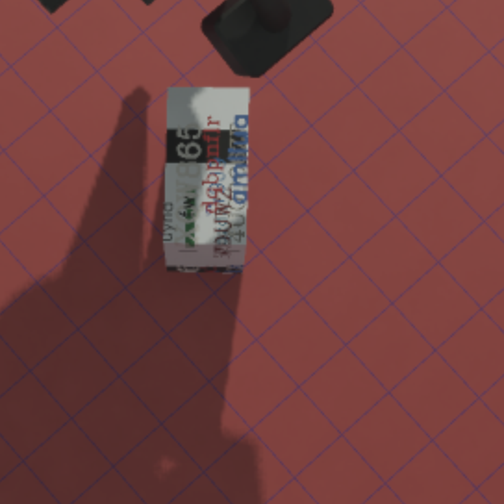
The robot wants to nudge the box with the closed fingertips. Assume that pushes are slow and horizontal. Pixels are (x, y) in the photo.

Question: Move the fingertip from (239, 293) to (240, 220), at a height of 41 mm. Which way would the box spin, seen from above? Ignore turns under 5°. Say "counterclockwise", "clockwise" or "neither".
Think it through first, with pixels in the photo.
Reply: In the photo, it goes mostly up.
The center of mass is at (206, 183).
The push's line passes right of the center of mass.
Pushing up, right of the center of mass, turns it counterclockwise.
Answer: counterclockwise
